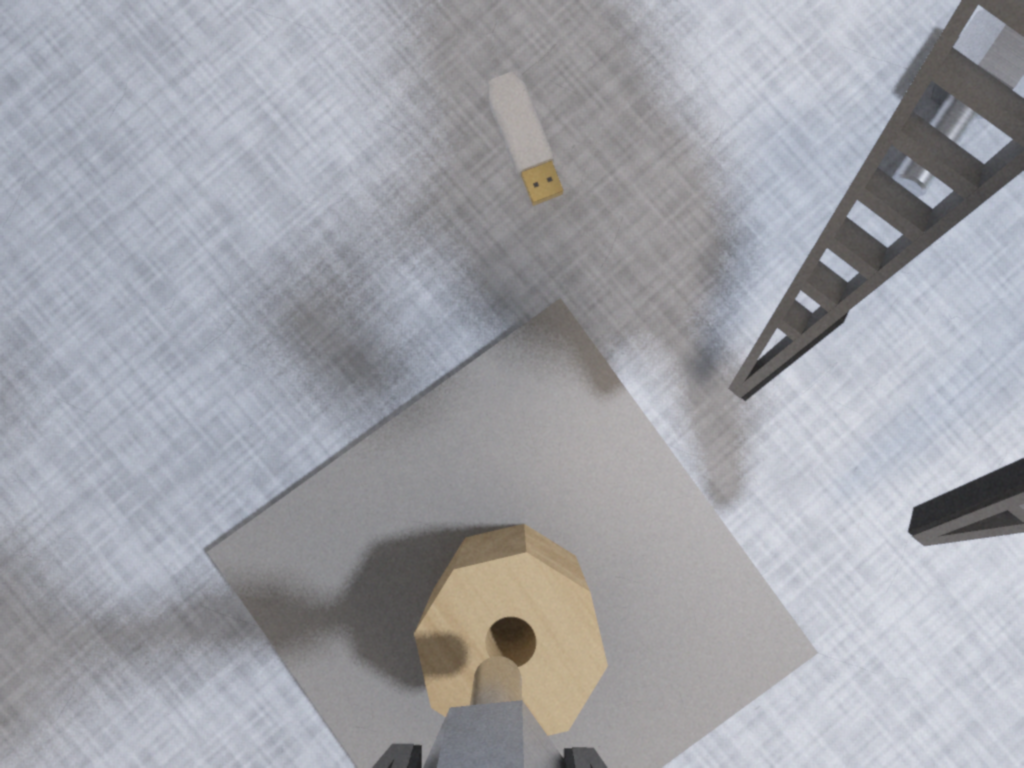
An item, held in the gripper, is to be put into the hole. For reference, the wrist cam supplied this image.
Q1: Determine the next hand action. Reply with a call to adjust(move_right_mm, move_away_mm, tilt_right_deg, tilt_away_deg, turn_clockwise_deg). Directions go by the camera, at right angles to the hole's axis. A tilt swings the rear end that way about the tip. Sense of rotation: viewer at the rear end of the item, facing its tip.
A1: adjust(3.2, -2.5, 0, 0, 0)
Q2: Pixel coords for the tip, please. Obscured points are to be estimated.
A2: [497, 679]
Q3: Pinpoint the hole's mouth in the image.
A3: [510, 642]
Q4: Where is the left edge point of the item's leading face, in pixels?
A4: [477, 678]
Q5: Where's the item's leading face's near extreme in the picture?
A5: [498, 658]
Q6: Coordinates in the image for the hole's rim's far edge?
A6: [509, 668]
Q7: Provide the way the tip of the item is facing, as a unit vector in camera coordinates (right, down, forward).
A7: [0.00, 0.03, 1.00]
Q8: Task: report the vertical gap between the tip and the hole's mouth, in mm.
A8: 19.3 mm
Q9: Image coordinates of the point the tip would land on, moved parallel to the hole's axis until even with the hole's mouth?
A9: [499, 650]
